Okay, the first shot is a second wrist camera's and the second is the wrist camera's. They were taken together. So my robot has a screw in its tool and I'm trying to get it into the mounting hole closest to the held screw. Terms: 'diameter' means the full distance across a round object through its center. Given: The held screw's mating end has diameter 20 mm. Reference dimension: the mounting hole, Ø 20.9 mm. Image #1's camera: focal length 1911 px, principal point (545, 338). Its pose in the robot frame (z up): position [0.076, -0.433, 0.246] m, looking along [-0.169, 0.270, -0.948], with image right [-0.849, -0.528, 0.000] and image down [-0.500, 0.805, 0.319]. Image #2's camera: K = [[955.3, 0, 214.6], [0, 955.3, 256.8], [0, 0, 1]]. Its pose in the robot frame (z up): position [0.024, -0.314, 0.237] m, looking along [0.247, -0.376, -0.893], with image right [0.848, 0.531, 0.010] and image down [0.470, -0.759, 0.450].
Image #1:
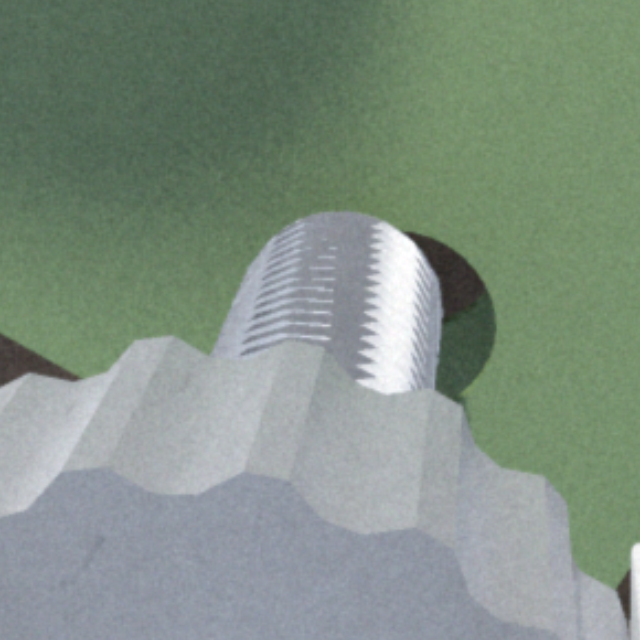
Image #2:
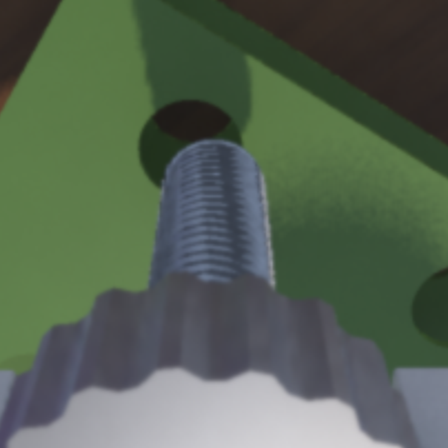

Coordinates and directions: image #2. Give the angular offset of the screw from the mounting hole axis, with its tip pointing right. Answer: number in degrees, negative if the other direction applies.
+1
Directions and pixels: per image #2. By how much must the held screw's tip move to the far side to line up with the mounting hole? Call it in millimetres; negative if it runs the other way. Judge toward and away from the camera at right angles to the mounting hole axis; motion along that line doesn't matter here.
-4.7
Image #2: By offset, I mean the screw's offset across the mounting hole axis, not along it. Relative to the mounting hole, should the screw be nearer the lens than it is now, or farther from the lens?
Nearer
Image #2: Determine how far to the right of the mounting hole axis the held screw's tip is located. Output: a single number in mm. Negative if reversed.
+4.7
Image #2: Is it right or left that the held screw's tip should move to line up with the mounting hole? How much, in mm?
left, 4.7 mm
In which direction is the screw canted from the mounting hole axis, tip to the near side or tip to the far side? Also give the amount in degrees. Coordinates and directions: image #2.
0 degrees
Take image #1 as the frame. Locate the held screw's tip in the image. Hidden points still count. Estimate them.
(342, 303)
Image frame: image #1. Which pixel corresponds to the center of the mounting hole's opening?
(395, 327)
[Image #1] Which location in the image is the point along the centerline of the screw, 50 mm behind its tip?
(289, 503)
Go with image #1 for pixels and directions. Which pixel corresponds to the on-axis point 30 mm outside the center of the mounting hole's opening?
(370, 433)
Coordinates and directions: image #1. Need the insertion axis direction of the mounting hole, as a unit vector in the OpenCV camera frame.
[0.00, -0.32, 0.95]
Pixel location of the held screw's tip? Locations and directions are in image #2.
(214, 184)
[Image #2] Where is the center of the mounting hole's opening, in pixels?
(190, 150)
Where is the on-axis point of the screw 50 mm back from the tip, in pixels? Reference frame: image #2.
(210, 313)
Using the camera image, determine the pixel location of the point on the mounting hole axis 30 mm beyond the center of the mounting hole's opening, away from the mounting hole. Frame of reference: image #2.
(188, 211)
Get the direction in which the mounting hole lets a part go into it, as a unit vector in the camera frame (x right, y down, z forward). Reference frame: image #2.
[-0.01, -0.45, 0.89]
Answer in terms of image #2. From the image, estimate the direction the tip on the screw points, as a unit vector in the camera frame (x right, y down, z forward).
[0.01, -0.45, 0.89]
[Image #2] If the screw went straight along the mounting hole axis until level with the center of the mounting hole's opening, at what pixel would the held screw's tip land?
(213, 172)
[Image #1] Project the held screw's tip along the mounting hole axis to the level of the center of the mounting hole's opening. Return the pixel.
(349, 283)
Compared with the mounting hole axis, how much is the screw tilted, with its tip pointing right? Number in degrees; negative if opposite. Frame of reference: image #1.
-1
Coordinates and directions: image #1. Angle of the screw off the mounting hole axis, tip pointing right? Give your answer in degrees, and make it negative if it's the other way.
-1
